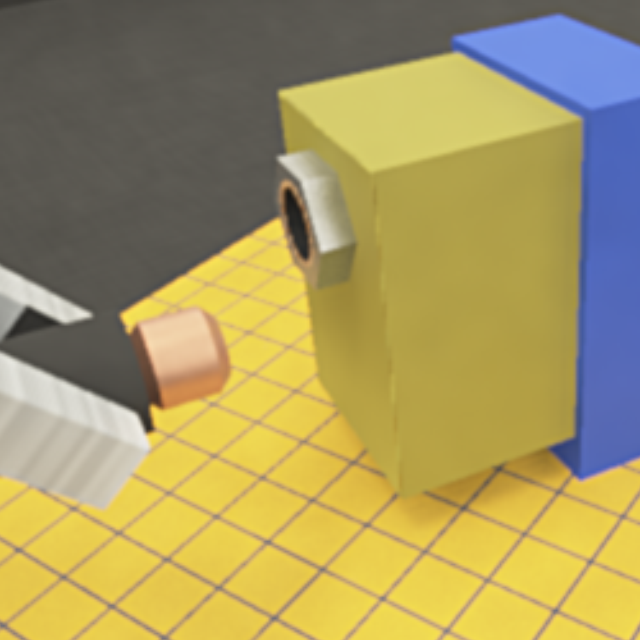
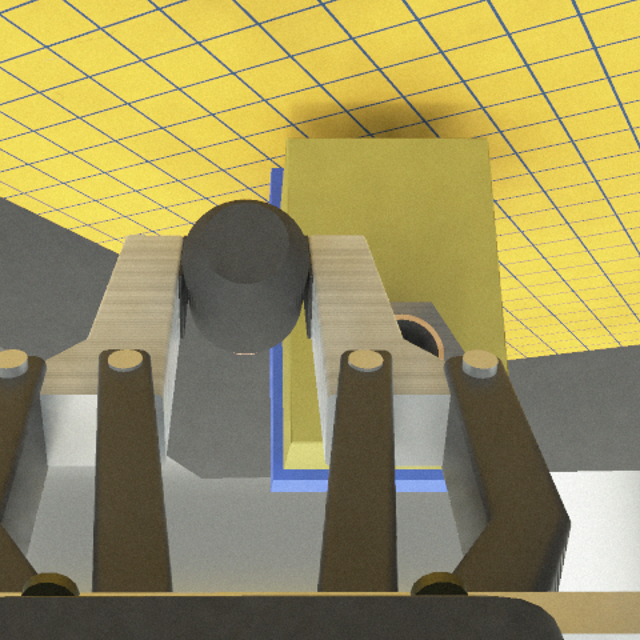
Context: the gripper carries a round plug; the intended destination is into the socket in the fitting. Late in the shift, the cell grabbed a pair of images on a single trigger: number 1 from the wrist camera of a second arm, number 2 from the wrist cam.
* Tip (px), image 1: x=221, y=345
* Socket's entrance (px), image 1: x=296, y=224
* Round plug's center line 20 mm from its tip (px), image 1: x=97, y=382
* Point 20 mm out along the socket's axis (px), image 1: x=197, y=250
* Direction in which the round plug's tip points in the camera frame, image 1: [0.91, -0.27, 0.32]
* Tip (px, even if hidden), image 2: x=245, y=320
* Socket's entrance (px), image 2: x=403, y=353
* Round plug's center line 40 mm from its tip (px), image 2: x=245, y=249
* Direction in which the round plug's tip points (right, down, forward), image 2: [-0.01, 0.33, 0.94]
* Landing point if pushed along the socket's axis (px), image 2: x=245, y=352
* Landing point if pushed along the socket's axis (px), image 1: x=365, y=302
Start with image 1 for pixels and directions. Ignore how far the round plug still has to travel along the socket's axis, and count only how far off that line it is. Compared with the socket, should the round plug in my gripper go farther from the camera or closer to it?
It should go farther from the camera.
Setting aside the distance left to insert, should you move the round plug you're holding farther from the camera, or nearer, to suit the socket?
Farther
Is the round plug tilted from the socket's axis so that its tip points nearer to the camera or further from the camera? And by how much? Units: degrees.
0.0°
